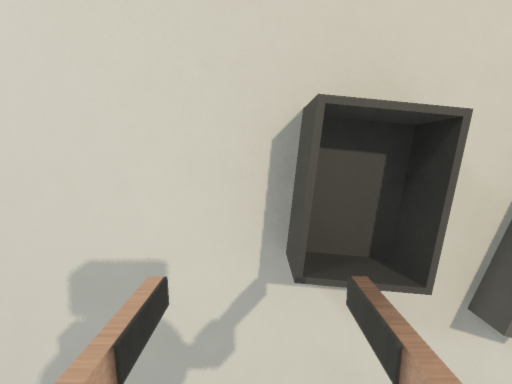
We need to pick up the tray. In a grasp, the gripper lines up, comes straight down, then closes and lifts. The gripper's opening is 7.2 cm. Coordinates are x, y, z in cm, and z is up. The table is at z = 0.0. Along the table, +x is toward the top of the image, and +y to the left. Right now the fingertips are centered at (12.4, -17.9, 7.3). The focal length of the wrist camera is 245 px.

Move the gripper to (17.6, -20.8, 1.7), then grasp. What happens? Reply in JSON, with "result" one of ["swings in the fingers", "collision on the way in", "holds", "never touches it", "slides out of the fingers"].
{"result": "holds"}

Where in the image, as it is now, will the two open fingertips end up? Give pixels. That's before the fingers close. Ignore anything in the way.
(245, 158) and (366, 157)

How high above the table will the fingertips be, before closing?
1.7 cm

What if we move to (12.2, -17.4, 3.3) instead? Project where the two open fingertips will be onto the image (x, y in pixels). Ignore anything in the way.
(185, 253) and (311, 252)

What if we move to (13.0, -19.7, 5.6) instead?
(218, 257) and (371, 257)
